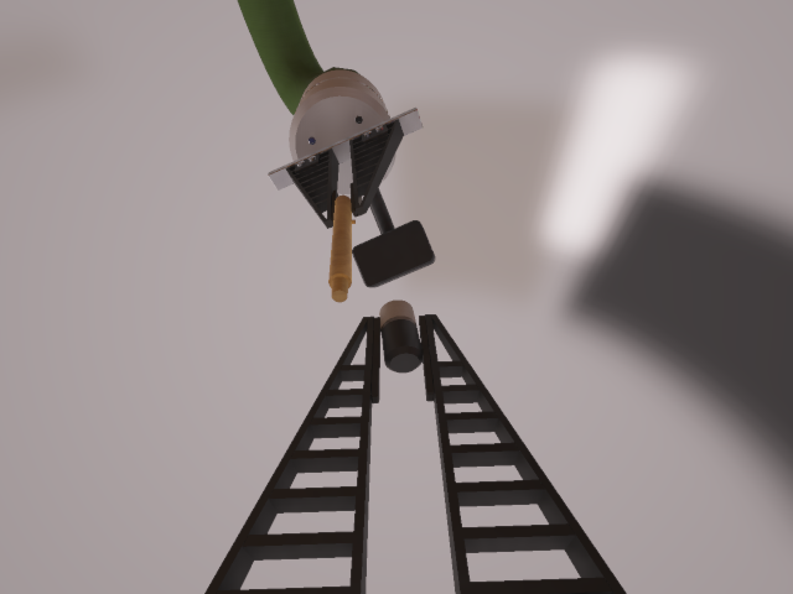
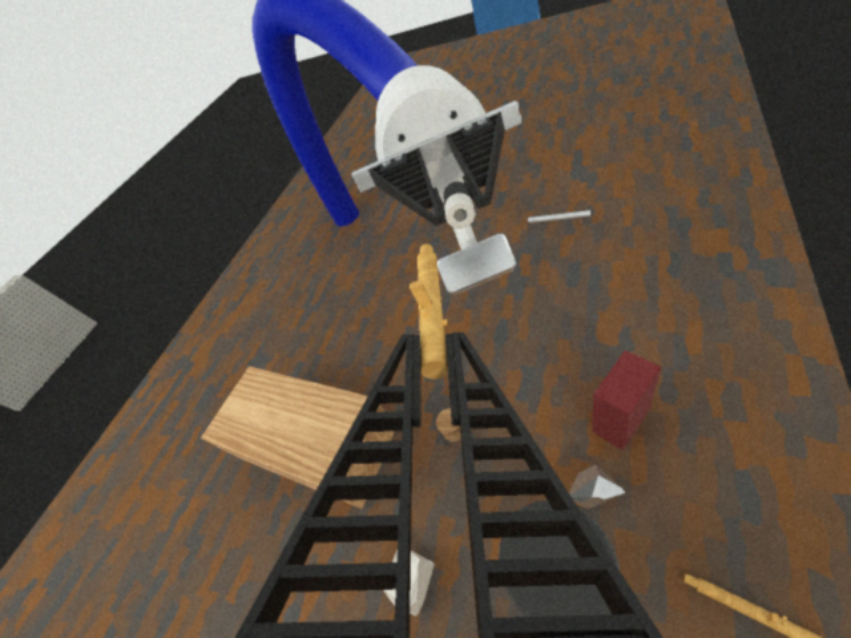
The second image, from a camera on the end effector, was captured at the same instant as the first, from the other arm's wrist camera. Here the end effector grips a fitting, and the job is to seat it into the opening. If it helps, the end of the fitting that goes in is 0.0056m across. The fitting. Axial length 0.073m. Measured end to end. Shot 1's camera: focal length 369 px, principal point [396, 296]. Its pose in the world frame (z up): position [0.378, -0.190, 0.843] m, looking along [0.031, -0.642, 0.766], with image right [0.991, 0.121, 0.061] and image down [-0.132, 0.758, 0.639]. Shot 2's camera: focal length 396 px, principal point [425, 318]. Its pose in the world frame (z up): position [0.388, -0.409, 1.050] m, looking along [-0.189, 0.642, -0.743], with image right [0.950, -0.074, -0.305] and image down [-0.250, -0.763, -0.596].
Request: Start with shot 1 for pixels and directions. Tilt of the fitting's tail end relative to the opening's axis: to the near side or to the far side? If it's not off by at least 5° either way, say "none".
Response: none
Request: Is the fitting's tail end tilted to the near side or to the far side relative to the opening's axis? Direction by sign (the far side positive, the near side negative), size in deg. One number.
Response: 0
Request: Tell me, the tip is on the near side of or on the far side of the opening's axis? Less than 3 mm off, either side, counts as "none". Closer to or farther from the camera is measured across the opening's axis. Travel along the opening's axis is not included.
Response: Near side
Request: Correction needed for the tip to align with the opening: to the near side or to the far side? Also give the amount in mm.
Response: Far side, 9.1 mm
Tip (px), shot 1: [339, 296]
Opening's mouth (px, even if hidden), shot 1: [396, 312]
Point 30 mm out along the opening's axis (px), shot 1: [388, 265]
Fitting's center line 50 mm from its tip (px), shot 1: [342, 225]
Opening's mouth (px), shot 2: [460, 215]
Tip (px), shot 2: [426, 249]
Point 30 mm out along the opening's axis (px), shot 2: [467, 252]
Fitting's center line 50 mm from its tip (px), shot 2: [431, 321]
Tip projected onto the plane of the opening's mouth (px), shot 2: [426, 249]
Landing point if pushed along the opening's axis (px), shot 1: [339, 296]
